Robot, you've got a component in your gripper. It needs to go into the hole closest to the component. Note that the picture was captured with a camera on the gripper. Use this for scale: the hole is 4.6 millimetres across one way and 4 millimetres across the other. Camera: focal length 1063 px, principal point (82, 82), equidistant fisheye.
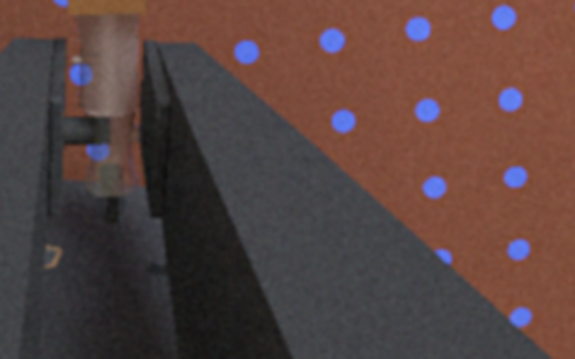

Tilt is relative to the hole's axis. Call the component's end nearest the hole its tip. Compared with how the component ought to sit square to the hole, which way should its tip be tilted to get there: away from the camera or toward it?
Toward it

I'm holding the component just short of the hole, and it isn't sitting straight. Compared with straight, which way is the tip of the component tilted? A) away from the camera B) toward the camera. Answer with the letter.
A

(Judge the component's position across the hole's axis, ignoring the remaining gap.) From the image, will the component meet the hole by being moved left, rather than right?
No

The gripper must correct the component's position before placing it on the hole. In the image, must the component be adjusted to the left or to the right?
To the right

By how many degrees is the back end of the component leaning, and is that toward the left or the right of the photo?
2°, toward the left.

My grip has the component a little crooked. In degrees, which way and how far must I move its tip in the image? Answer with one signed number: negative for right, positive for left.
2°

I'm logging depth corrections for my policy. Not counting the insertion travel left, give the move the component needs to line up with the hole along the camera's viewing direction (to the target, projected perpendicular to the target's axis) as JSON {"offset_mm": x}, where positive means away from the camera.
{"offset_mm": -5}

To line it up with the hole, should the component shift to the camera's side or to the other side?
the camera's side
